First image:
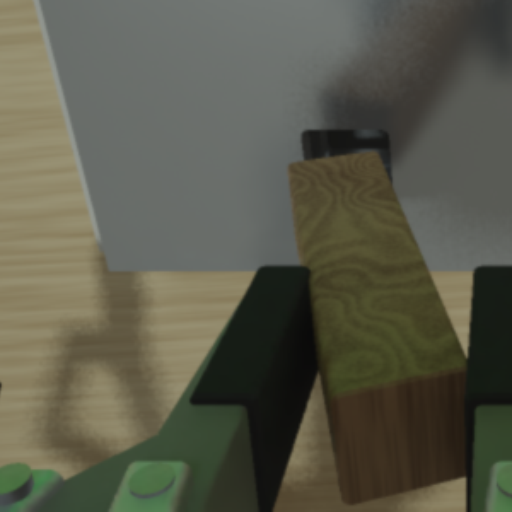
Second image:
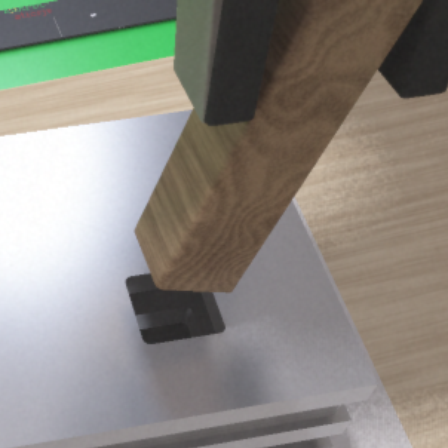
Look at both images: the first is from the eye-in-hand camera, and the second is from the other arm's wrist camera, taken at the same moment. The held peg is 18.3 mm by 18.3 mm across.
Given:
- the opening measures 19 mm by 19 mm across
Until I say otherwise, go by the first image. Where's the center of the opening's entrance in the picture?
(348, 167)
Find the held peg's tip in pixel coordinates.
(337, 196)
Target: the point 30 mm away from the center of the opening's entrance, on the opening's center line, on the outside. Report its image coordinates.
(322, 251)
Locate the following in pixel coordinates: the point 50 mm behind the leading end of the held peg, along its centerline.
(378, 338)
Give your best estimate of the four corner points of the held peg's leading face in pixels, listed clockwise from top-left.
(288, 163), (376, 151), (382, 227), (297, 241)
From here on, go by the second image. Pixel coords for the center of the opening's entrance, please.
(174, 304)
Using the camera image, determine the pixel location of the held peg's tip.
(182, 261)
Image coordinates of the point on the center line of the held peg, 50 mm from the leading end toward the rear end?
(301, 50)
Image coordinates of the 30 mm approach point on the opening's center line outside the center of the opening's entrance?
(196, 216)
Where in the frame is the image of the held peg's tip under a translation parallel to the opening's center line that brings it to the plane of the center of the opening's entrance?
(172, 298)
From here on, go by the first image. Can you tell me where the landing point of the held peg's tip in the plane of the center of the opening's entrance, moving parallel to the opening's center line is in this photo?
(347, 161)
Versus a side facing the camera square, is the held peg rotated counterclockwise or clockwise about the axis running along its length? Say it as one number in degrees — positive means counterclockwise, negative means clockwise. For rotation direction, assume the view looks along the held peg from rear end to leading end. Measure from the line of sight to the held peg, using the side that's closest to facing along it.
-9
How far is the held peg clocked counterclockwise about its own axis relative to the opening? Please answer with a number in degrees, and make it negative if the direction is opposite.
0
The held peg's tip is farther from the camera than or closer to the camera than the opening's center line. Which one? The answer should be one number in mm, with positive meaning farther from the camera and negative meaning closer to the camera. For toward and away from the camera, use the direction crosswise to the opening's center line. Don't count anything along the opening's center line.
-1.5
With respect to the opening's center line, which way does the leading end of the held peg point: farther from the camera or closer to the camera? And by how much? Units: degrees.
farther, 12°
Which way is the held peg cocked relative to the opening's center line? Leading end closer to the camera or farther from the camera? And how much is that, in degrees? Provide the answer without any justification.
farther, 12°
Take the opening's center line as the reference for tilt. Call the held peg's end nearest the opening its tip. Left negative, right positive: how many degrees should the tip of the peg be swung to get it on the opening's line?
14°
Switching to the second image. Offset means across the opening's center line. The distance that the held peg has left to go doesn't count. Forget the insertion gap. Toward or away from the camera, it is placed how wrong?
Too far away from the camera
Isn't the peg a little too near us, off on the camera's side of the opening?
No
